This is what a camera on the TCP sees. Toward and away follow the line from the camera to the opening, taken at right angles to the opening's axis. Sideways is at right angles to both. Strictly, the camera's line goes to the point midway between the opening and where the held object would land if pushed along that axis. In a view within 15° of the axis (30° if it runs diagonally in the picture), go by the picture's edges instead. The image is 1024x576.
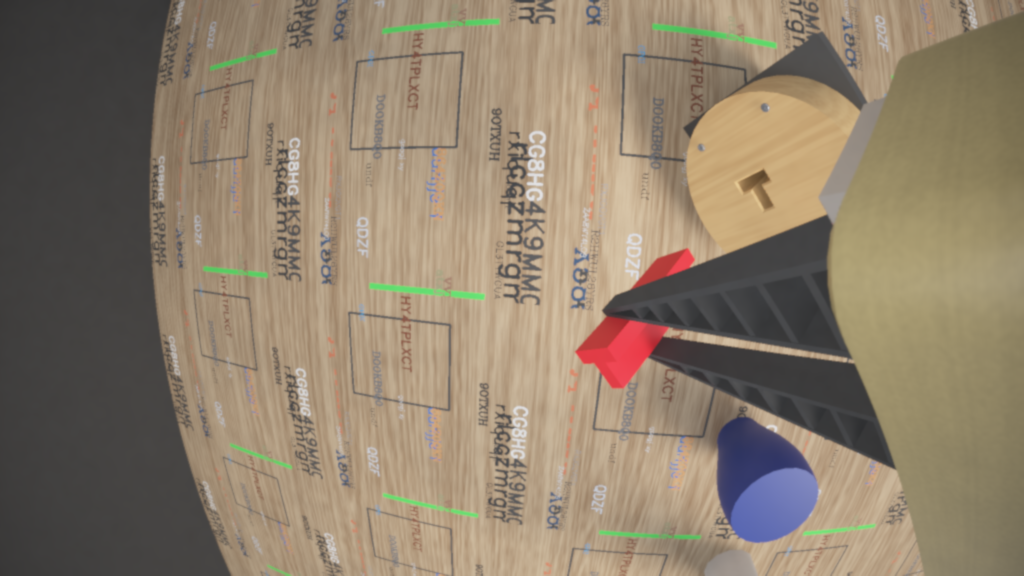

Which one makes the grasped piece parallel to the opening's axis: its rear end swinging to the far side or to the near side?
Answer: Far side
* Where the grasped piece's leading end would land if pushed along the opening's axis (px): [745, 207]
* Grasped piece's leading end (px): [682, 270]
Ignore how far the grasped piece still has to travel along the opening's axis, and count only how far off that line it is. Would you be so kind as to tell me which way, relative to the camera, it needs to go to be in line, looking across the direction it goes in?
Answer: Toward the camera
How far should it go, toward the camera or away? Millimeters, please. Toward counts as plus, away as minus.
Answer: +13.8 mm
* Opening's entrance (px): [758, 192]
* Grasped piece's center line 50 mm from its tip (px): [624, 344]
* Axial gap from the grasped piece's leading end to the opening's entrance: 63.0 mm
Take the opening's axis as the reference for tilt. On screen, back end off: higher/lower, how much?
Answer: Lower, 6°
